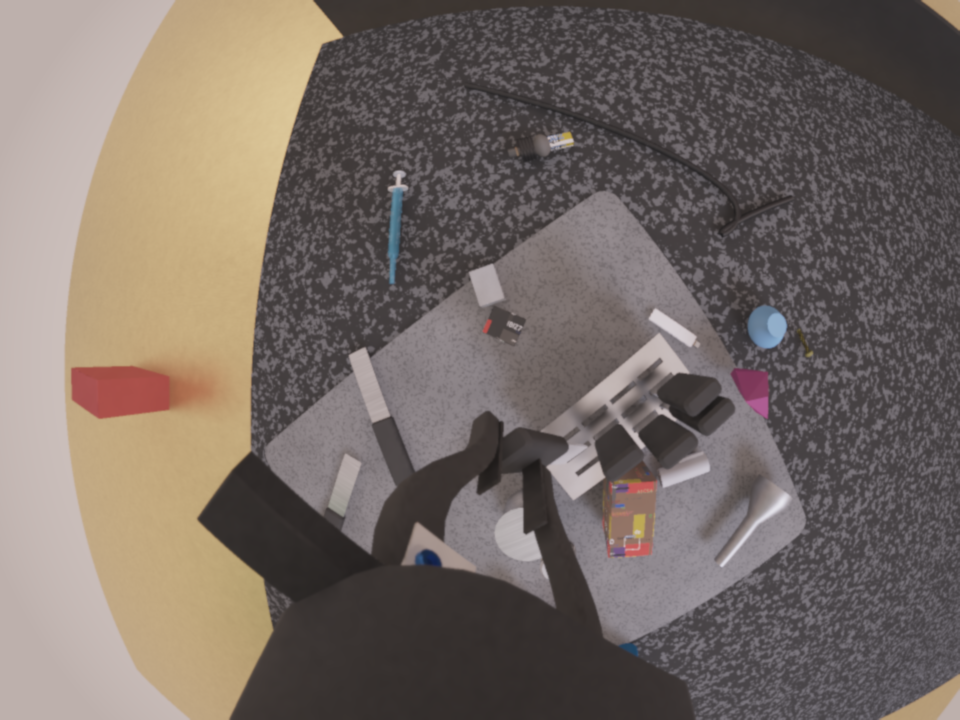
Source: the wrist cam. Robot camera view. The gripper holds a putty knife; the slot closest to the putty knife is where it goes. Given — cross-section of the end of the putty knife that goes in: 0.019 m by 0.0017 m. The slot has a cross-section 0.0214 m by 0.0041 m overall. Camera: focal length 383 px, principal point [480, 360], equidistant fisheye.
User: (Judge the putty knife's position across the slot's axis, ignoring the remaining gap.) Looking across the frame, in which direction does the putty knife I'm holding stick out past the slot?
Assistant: To the left.
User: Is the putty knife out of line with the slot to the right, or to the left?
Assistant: left
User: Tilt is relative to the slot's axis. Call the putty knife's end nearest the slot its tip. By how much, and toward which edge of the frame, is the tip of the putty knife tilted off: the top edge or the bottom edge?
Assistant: 14° toward the bottom edge
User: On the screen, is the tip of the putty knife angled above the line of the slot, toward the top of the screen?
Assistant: No
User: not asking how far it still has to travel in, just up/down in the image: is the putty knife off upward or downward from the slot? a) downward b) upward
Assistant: b
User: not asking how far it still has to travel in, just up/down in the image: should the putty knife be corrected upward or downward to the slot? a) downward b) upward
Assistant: a
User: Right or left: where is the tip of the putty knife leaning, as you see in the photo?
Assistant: right
